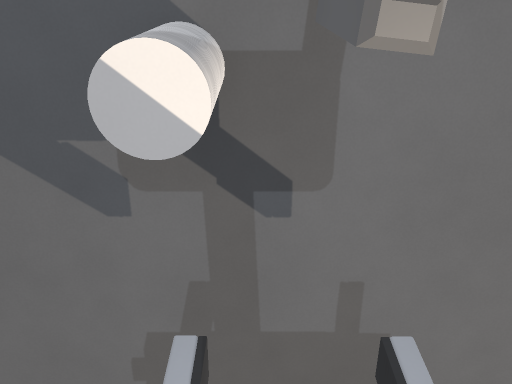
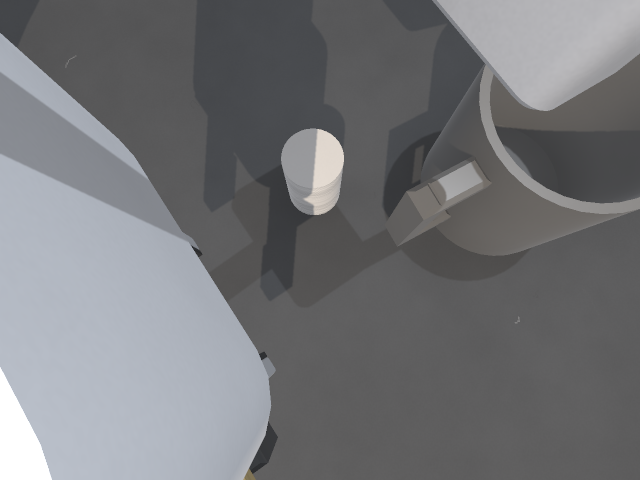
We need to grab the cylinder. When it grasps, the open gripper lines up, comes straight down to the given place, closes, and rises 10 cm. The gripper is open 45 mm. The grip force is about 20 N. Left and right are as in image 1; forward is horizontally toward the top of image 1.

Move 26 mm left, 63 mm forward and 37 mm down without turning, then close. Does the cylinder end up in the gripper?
Yes

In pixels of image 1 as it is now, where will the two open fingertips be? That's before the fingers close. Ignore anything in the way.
(119, 88) and (277, 89)

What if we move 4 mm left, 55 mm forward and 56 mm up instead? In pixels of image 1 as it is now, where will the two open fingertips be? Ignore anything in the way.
(100, 332) and (510, 335)
